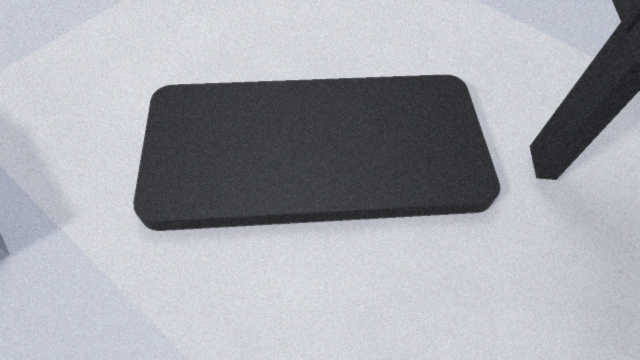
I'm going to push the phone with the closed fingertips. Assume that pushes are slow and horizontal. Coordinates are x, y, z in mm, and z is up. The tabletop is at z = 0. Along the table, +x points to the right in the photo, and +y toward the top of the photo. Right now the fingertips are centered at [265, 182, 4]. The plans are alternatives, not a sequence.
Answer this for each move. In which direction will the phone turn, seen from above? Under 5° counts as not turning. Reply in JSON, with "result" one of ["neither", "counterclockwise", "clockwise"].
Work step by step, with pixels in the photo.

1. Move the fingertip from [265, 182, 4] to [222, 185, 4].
Center of mass: [316, 145]
Path: [542, 163] to [454, 156]
The line of the push goes through the center of mass.
That leaves almost no lever to turn it.
Answer: {"result": "neither"}

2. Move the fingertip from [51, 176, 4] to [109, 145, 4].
Center of mass: [316, 145]
Path: [92, 168] to [209, 230]
Looking along the push, its line passes 62 mm right of the center of mass.
Pushing on the right turns it counterclockwise.
Answer: {"result": "counterclockwise"}

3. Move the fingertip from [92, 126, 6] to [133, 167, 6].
Center of mass: [316, 145]
Path: [161, 271] to [268, 186]
Looking along the push, its line passes 1 mm right of the center of mass.
The fingertip meets that side 49° from head-on, so it slides along it, and the force ends up left of the center of mass.
That turns it clockwise.
Answer: {"result": "clockwise"}

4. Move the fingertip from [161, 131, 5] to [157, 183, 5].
Center of mass: [316, 145]
Path: [329, 262] to [320, 158]
Looking along the push, its line passes 2 mm right of the center of mass.
That leaves almost no lever to turn it.
Answer: {"result": "neither"}
